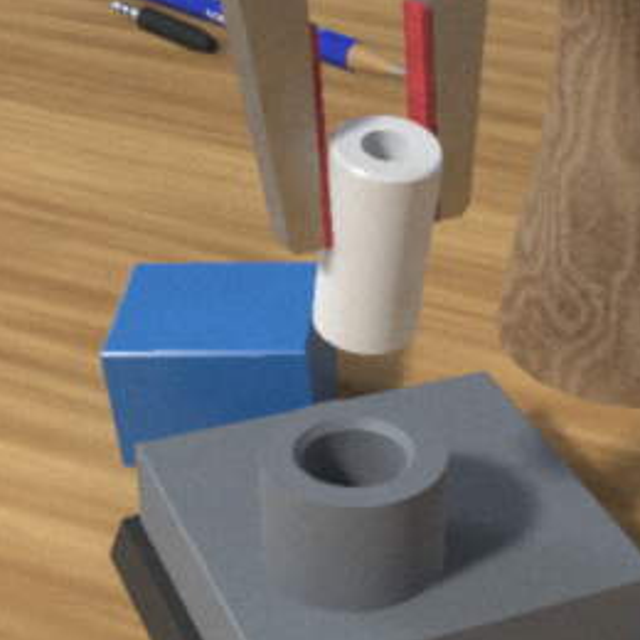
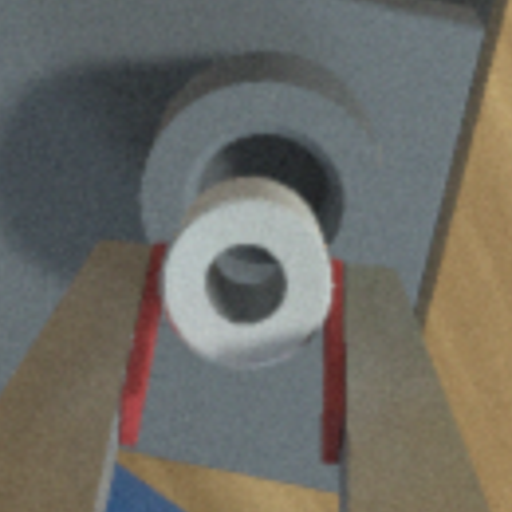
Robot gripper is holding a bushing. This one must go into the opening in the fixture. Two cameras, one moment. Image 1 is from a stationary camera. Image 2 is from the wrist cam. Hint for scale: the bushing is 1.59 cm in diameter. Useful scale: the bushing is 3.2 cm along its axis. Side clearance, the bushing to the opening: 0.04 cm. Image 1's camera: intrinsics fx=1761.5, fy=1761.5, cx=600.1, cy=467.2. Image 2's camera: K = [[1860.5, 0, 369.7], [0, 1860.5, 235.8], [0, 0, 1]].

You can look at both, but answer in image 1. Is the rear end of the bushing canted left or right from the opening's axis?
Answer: Right
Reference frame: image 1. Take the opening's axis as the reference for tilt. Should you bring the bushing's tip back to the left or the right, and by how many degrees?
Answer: The right, 5°
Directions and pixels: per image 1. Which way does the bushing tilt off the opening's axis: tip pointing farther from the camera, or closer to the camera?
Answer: Farther
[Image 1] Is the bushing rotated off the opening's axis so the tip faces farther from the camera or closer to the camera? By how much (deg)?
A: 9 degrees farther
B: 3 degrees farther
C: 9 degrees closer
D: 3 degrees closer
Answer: A
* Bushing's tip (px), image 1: (365, 320)
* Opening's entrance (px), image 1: (354, 451)
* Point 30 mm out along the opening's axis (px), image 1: (355, 287)
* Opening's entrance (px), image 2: (264, 202)
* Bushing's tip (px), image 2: (248, 249)
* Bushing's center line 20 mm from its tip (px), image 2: (247, 270)
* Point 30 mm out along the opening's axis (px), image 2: (258, 273)
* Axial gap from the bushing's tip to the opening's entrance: 24.5 mm
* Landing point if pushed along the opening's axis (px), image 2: (254, 194)
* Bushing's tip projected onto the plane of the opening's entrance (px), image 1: (364, 452)
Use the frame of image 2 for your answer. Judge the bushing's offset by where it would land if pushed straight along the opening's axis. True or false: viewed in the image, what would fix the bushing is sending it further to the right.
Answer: True
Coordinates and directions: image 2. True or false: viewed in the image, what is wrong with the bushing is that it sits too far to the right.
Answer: False
